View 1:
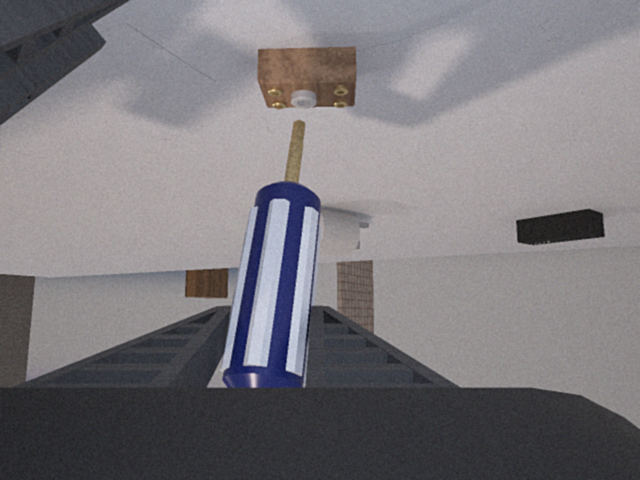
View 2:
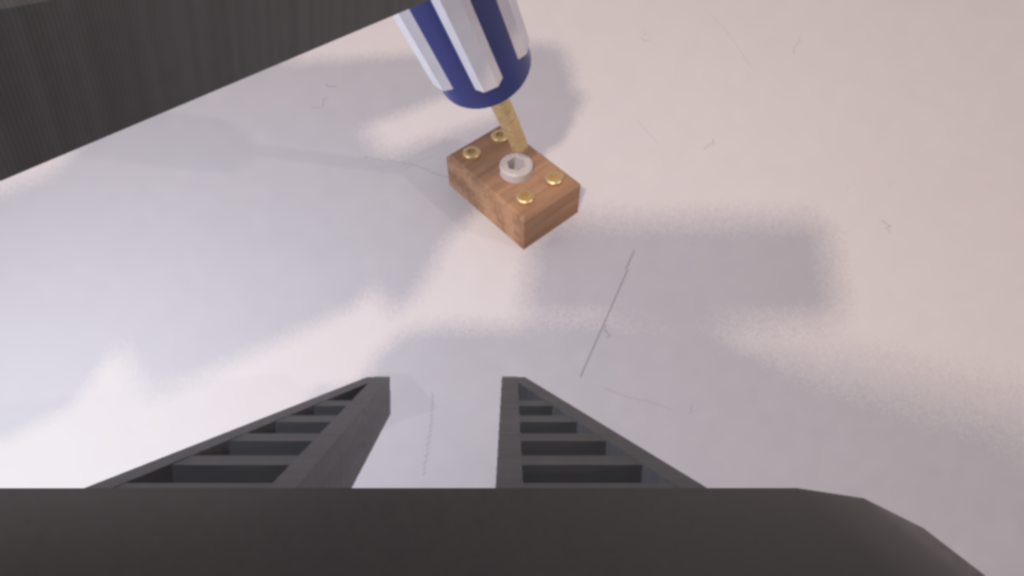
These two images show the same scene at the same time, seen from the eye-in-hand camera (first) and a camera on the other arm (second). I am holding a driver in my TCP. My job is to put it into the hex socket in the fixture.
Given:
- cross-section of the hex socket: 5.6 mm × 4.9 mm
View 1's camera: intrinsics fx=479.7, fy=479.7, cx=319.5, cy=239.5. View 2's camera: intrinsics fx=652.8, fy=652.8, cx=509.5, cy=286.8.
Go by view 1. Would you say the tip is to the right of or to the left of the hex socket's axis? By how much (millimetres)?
2 mm left

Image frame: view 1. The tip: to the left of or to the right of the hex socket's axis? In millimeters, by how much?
2 mm left

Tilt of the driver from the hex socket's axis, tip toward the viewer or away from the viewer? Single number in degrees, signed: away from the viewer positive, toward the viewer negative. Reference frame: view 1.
+21

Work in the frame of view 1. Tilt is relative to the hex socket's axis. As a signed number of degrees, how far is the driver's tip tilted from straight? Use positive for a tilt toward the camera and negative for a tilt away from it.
-21°

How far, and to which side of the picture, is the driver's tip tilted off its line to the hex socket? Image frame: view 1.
6° to the right

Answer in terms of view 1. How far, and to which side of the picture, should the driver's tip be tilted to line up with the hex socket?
6° to the left
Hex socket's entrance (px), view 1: (303, 103)
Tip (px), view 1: (299, 123)
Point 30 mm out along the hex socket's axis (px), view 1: (303, 182)
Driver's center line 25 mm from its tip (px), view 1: (291, 177)
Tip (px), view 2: (519, 145)
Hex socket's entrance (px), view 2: (516, 163)
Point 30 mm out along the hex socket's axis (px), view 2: (515, 74)
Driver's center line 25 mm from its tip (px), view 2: (495, 93)
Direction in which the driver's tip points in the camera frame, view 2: [0.24, 0.30, 0.92]
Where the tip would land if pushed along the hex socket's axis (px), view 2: (519, 166)
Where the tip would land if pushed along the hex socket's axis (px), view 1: (299, 103)
